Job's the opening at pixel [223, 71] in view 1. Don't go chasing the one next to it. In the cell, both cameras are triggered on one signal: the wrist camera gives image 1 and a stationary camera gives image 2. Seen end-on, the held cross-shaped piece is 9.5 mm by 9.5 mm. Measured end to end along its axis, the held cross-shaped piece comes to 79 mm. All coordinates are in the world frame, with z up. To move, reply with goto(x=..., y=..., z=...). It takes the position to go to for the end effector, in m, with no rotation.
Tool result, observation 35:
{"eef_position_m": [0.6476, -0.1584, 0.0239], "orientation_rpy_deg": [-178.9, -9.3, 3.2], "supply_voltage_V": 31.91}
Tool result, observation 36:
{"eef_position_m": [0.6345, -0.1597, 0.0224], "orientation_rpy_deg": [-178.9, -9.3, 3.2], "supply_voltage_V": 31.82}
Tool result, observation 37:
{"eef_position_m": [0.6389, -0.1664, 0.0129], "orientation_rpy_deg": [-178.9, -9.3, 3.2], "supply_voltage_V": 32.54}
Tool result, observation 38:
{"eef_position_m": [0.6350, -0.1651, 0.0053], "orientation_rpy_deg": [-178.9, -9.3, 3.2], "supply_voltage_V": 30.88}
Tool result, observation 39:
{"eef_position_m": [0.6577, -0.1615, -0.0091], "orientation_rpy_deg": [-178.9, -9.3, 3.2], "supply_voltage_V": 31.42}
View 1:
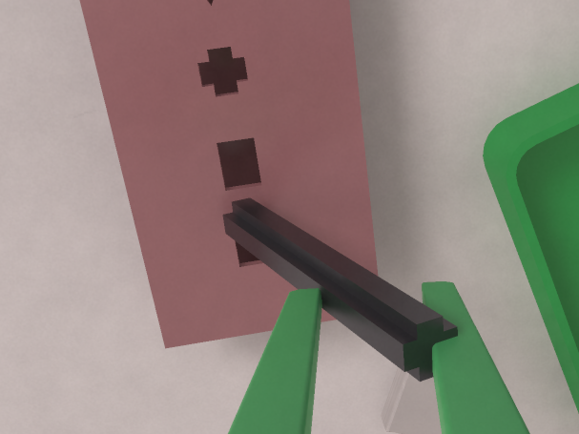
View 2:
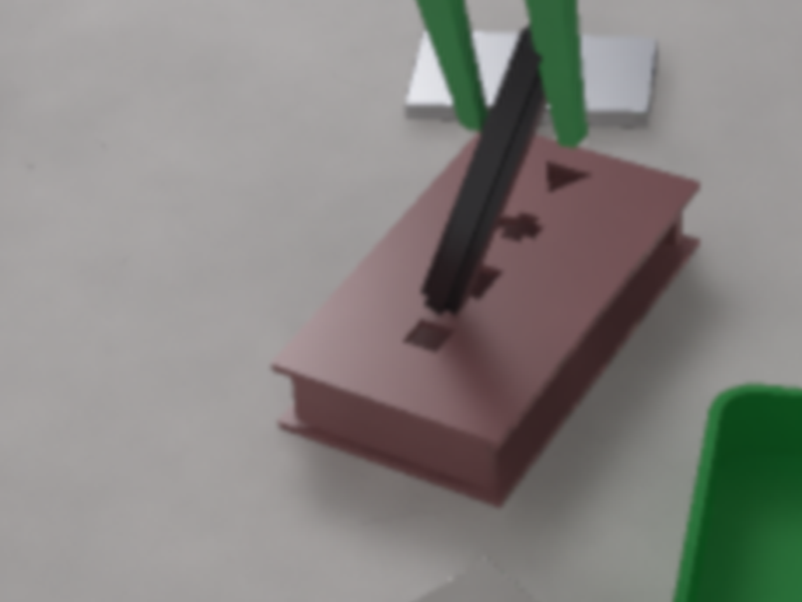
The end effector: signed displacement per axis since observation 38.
[0.0227, 0.0036, -0.0144]
